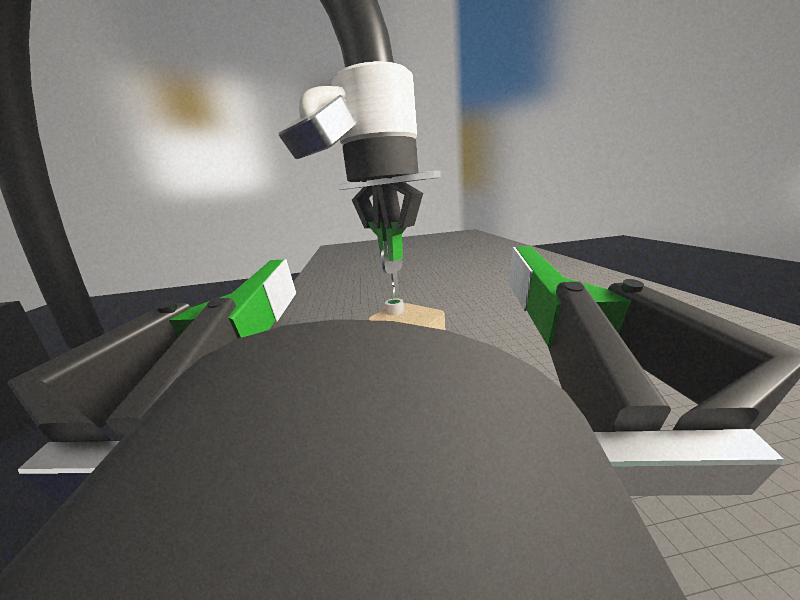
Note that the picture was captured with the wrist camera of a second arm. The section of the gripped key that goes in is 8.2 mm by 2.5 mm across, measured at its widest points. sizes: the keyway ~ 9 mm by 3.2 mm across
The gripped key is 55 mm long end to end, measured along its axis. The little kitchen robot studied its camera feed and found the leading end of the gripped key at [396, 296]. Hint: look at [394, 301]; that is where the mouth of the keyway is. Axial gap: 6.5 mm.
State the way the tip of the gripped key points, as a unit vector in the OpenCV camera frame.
[0.09, 0.94, 0.32]
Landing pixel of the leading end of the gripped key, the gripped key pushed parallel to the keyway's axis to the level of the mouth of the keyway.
[396, 301]
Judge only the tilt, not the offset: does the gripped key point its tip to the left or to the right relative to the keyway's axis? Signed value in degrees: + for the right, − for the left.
0
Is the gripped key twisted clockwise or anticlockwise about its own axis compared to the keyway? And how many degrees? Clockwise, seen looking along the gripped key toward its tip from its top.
Can't tell exactly from this view: probably between 23 deg clockwise and 40 deg anticlockwise. I'd look again from closer, or from another side.
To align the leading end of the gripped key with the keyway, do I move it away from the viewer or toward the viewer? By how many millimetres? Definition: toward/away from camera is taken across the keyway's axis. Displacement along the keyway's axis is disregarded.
Hard to tell from this view: somewhere between 4 mm toward and 10 mm away. A closer look or another angle would help.
